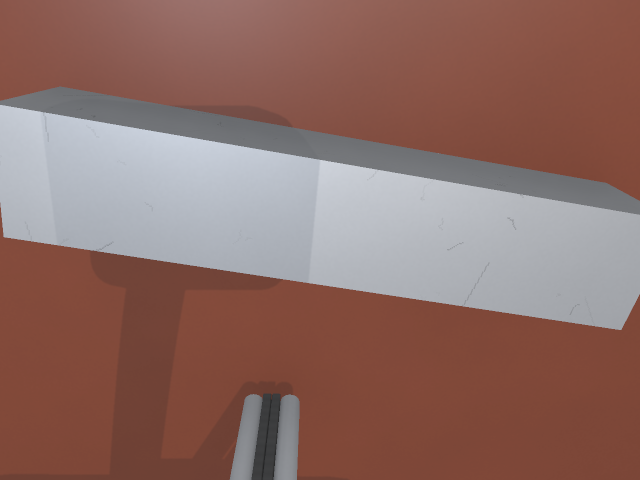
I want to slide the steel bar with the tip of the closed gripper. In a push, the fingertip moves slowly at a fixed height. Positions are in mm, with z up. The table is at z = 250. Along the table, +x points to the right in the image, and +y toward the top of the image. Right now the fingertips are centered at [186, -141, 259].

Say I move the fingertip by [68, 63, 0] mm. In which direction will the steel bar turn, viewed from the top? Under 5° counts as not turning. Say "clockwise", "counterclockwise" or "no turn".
counterclockwise

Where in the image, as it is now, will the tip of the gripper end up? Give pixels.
[563, 191]

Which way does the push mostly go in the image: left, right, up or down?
right

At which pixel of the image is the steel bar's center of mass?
[337, 207]

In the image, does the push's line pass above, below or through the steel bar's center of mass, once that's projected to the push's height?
Below it
